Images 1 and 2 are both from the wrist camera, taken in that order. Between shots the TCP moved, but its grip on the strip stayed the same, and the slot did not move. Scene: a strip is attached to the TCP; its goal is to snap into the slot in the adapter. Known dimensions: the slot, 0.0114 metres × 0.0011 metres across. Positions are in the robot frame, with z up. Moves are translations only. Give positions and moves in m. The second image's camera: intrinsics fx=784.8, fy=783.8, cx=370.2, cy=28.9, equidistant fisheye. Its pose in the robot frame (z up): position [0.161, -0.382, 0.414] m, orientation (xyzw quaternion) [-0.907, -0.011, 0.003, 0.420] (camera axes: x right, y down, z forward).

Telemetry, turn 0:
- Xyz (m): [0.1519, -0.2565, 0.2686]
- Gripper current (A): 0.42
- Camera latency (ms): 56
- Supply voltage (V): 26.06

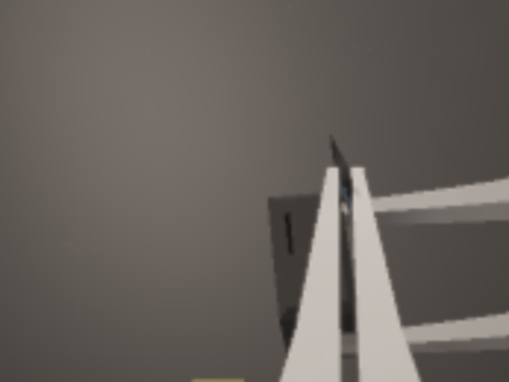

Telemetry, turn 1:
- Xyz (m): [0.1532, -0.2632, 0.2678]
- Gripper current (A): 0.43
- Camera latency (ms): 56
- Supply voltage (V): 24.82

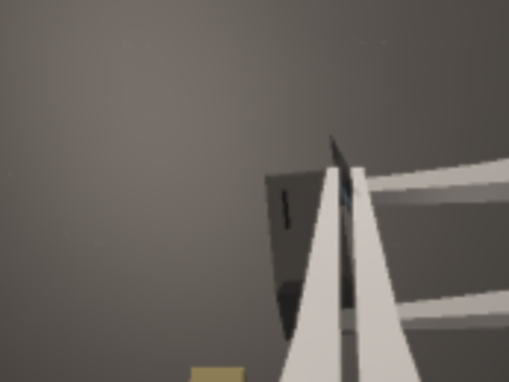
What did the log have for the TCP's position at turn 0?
[0.1519, -0.2565, 0.2686]
